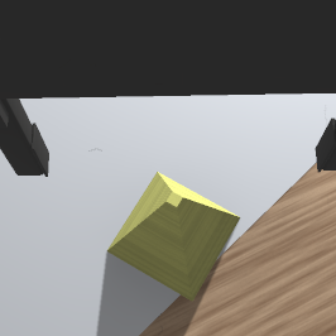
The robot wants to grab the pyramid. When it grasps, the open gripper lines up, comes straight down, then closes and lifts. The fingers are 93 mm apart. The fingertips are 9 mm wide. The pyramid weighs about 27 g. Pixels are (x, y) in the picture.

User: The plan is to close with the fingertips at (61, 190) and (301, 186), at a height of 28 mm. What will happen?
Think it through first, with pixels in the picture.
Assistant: Way in: clear.
The fingers overlap it by 12 mm from their tips.
They meet a corner or a slope.
That's too steep for friction to hold.
Answer: It slips out as the fingers close.
